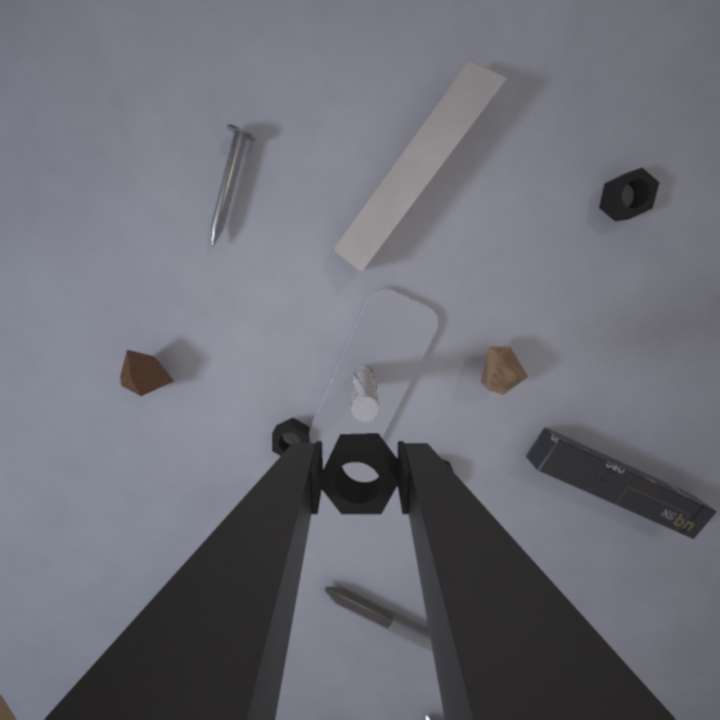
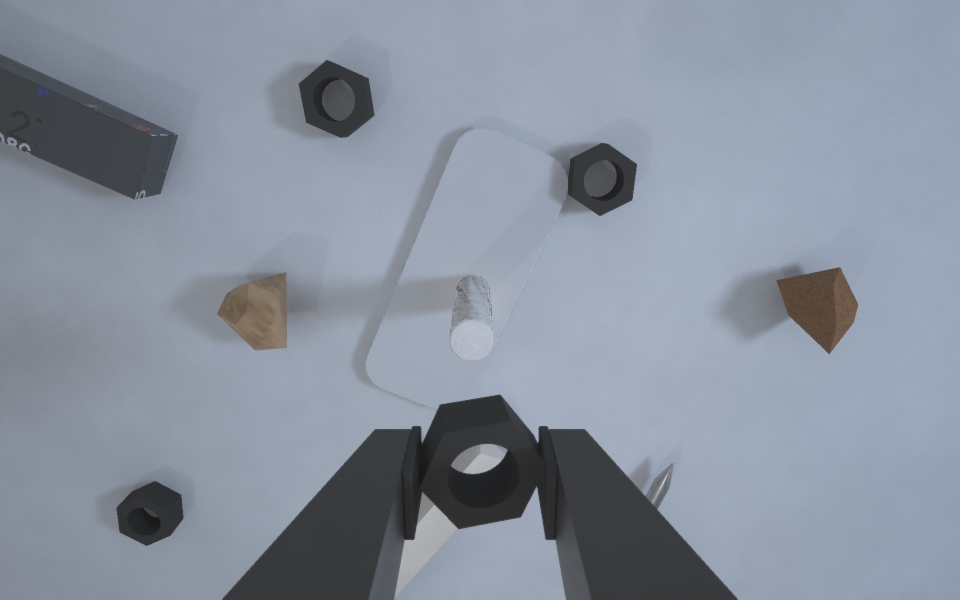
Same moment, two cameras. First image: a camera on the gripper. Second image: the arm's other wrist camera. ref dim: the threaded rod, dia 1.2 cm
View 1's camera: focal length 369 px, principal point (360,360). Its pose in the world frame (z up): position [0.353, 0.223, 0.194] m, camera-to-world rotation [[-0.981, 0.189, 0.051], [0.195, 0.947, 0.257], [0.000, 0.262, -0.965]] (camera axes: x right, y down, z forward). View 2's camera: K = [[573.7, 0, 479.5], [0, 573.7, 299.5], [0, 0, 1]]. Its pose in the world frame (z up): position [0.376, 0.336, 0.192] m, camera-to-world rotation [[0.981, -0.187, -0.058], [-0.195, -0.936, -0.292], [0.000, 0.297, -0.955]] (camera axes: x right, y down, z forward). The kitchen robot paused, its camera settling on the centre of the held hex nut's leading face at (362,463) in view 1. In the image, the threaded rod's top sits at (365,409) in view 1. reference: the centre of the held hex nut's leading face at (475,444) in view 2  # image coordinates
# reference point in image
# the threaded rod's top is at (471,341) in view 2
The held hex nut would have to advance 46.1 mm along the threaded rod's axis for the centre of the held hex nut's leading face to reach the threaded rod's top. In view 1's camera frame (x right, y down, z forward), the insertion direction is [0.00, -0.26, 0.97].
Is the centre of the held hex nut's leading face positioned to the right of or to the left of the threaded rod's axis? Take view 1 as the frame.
Left
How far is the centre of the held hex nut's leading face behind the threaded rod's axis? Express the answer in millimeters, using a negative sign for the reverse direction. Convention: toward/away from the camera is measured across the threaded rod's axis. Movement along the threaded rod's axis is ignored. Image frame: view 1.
-3
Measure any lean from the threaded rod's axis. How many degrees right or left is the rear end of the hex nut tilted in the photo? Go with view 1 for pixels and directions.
8° left.
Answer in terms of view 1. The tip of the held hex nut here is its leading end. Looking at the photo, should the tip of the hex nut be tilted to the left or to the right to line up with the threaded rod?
To the left.
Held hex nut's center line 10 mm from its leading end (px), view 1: (357,482)
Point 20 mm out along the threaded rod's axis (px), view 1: (366,431)
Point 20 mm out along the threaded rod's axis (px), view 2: (470,373)
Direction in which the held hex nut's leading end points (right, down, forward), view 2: [-0.15, -0.29, 0.94]
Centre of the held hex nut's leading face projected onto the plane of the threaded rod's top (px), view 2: (477,350)
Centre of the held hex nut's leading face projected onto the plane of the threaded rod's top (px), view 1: (361,403)
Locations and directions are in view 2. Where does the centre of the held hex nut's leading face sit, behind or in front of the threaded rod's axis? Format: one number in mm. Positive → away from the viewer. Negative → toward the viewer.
3
